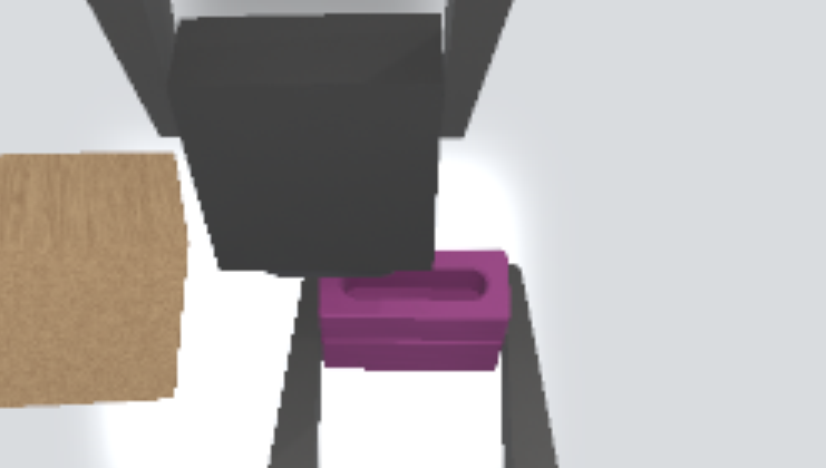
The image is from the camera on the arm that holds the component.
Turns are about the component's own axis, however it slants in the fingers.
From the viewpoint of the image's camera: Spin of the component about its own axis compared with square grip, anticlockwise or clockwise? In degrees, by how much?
0.0°
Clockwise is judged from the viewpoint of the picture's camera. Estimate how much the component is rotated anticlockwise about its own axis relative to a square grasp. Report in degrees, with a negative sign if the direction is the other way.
0.0
